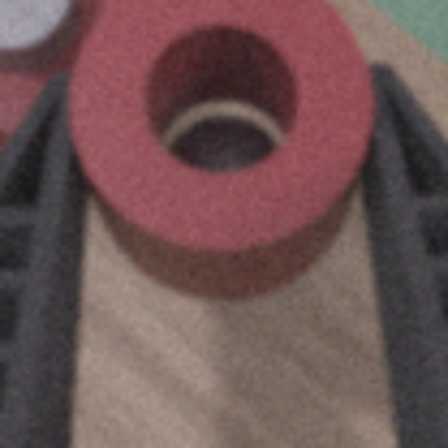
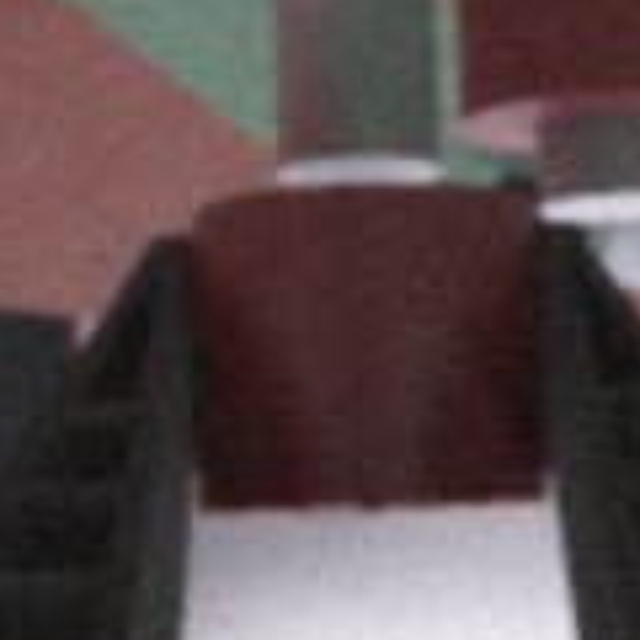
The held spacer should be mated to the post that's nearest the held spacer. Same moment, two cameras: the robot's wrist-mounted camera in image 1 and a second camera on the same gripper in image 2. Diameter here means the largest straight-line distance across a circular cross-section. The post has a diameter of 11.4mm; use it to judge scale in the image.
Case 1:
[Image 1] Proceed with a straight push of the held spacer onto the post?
Yes. It's lined up and straight, so slide it straight on.
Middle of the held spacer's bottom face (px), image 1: (223, 168)
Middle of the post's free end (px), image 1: (224, 175)
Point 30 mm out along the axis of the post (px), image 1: (221, 66)
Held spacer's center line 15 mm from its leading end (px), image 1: (221, 117)
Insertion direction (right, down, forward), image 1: [0.03, 0.45, 0.89]
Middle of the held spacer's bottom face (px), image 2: (362, 209)
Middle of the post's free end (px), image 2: (359, 173)
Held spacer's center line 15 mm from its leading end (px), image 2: (370, 433)
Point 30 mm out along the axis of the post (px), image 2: (376, 631)
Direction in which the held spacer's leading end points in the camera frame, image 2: [-0.03, -0.96, 0.29]
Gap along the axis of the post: 3 mm
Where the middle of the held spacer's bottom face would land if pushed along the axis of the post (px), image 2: (360, 173)
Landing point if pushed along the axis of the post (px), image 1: (223, 175)

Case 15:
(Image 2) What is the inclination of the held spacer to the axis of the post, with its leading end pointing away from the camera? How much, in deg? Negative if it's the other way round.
0

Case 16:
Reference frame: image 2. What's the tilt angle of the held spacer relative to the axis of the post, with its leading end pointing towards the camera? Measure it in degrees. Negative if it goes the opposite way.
0
